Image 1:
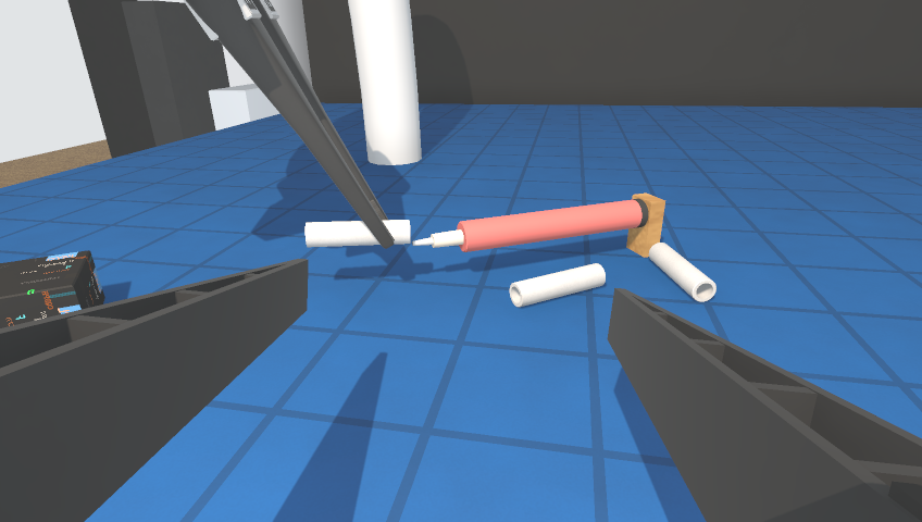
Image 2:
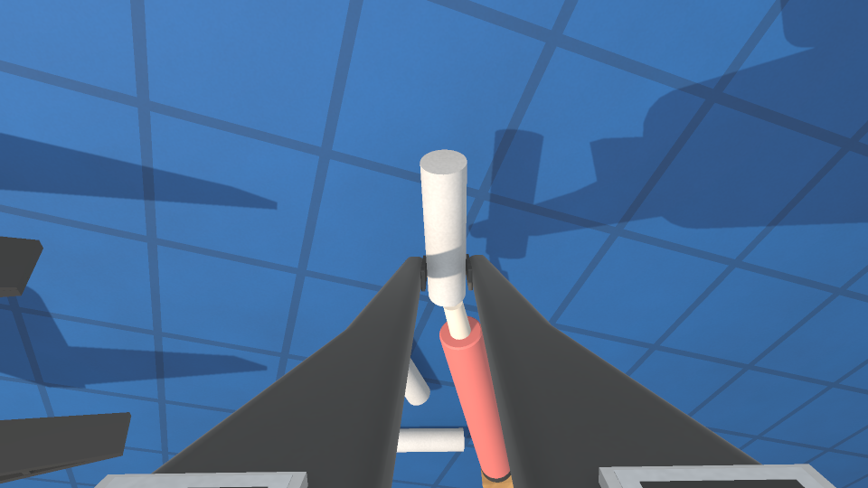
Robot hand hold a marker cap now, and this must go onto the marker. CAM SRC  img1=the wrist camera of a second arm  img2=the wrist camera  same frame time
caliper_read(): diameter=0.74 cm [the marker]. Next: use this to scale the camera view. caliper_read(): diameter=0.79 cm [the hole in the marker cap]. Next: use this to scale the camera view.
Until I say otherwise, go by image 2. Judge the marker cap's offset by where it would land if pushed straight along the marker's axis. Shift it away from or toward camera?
Away

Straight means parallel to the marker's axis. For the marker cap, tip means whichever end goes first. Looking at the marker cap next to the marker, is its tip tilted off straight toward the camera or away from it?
Its tip is tilted off away from the camera.

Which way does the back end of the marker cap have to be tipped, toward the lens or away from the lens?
Away from the lens

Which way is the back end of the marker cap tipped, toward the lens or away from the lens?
Toward the lens

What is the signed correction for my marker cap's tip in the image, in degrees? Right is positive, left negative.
10°

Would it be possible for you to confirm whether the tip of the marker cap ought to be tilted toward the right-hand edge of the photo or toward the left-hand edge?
It ought to be tilted toward the right-hand edge.
